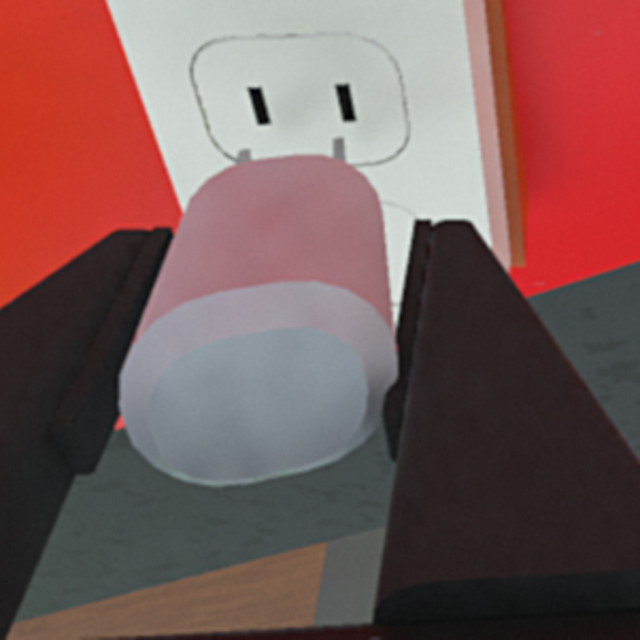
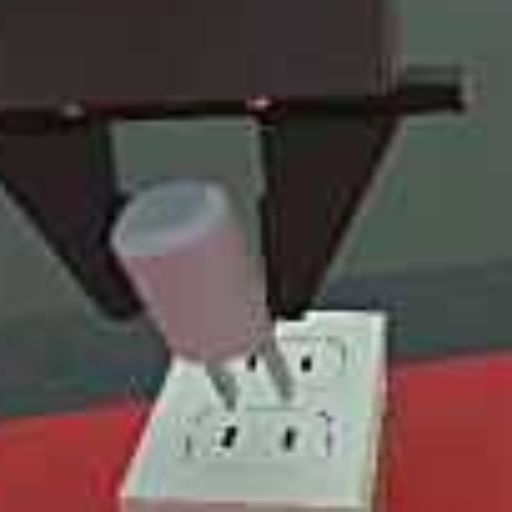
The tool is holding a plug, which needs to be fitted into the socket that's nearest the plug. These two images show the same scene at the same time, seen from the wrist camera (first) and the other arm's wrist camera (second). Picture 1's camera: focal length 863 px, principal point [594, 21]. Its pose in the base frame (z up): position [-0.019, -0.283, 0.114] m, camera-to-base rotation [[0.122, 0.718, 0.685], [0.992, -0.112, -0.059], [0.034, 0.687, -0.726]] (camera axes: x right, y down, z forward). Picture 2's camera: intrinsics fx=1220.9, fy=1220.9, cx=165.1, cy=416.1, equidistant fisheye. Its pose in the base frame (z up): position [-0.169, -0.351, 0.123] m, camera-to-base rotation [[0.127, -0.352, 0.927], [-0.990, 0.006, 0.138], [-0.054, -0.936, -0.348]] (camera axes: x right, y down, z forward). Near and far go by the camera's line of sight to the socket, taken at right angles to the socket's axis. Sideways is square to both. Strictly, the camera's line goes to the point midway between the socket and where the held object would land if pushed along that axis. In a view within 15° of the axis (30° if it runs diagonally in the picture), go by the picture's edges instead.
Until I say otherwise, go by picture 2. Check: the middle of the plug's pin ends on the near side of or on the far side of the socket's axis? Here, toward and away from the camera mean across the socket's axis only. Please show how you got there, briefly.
Picture 2: leading end at [262, 396], socket at [259, 437]
Picture 1: leading end at [294, 162], socket at [302, 104]
Let g be the gap along the axis, d the offset away from picture 2's camera, and s the offset to the right in picture 2
s ≈ 1.2 mm
In picture 2 it looks 8.6 mm out along the axis: 0.83 g + 0.56 d = 8.6
In picture 1 it looks 2.3 mm across the axis (right is positive): 0.64 d - 0.76 s = 2.3
Solving: g = 7.0 mm, d = 5.0 mm
Final answer: Far side
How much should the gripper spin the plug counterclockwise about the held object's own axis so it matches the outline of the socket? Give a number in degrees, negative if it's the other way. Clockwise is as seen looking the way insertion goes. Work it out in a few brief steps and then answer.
Across its leading end, its midline runs from [231, 401] to [293, 392]
Matched to the socket, that would run from [231, 402] to [293, 391]
So it's rolled about 2° clockwise
Final answer: 2
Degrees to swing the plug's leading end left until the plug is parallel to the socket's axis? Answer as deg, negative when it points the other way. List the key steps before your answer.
Leading end at [262, 396]
50 mm back along its center line: [169, 221]
If it were straight, that would be at [245, 176]
The difference has a component of 78.1 px left
At about 5.28 px/mm, that's 78.1 / 5.28 = 14.8 mm
Its rear end leans asin(14.8 / 50) = 17° that way, so its leading end points right
Final answer: 17
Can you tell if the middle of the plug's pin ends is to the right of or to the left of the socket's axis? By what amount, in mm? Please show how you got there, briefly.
Leading end at [262, 396], socket at [259, 437]
Gap along the axis ≈ 7.1 mm
Pushed straight in, it lands at [264, 424]
Its miss has a component of 5.7 px right
Scale that way ≈ 4.68 px/mm
Offset = 5.7 / 4.68 = 1.2 mm
Final answer: Right, 1.2 mm
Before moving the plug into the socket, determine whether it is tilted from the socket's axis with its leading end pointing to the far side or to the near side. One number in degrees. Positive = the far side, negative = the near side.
13
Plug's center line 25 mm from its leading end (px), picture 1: [283, 246]
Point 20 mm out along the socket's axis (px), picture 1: [261, 197]
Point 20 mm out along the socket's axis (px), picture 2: [253, 356]
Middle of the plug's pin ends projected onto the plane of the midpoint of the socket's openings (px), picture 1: [307, 131]
